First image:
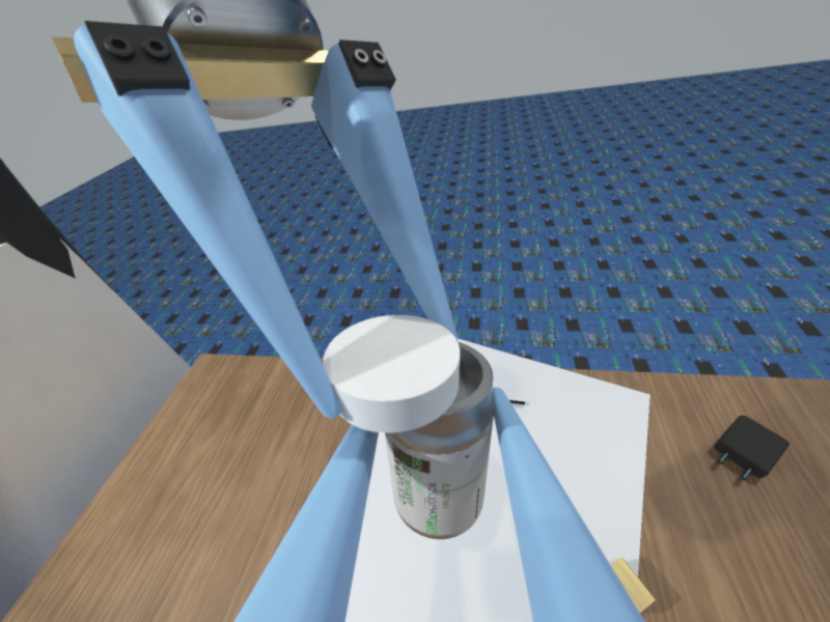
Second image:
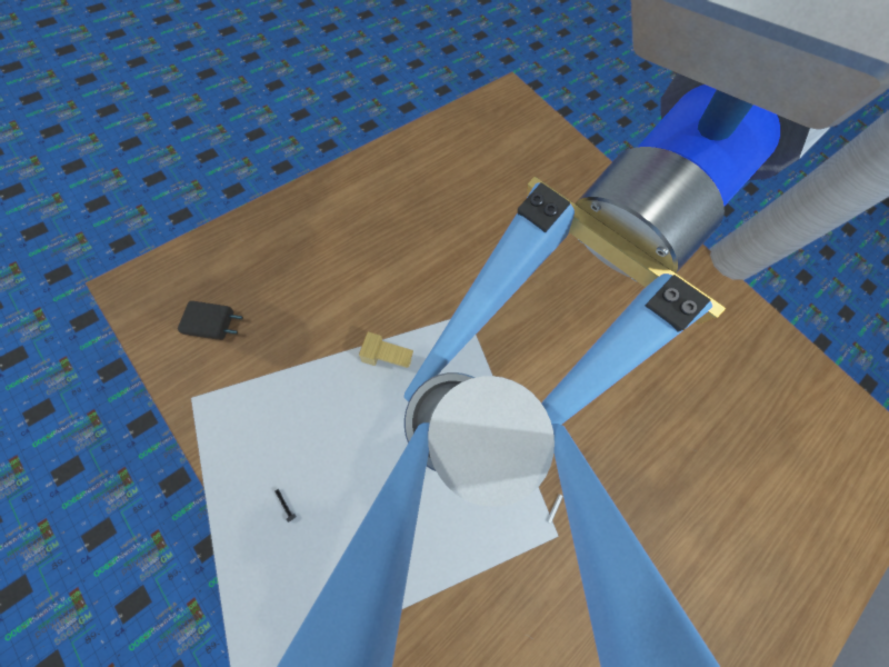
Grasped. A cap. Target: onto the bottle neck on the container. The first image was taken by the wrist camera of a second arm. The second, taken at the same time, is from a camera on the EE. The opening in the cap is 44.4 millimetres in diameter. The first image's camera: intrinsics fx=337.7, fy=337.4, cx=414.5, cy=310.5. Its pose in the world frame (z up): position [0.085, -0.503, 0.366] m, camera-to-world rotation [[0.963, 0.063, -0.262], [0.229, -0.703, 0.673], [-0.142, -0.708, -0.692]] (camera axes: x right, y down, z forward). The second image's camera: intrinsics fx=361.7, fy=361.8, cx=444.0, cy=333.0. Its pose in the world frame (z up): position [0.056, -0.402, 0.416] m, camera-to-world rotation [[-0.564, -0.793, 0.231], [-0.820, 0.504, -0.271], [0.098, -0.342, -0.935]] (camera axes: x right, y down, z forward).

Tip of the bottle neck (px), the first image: [436, 370]
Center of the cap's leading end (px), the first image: [394, 380]
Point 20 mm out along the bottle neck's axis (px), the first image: [436, 328]
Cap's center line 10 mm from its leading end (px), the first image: [392, 360]
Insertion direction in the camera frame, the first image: [0.04, 0.85, 0.52]
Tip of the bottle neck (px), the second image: [452, 421]
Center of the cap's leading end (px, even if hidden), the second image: [490, 437]
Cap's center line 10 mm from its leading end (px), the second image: [489, 438]
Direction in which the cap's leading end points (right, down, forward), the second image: [0.13, 0.24, 0.96]
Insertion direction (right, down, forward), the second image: [0.12, 0.24, 0.96]
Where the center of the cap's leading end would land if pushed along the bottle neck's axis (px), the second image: [490, 437]
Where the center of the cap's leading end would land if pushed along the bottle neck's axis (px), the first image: [394, 381]

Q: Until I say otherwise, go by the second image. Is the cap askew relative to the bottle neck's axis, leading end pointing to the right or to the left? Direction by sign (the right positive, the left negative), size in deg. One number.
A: 0

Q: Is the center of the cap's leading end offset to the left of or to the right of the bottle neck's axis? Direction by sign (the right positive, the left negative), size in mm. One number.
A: 16

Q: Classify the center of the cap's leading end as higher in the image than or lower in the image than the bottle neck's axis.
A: Lower

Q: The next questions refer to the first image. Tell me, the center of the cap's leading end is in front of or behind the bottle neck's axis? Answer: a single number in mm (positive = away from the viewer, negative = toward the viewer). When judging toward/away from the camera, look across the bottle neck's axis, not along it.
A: -5

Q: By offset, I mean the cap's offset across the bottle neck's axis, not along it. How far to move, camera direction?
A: 5 mm away from the camera.
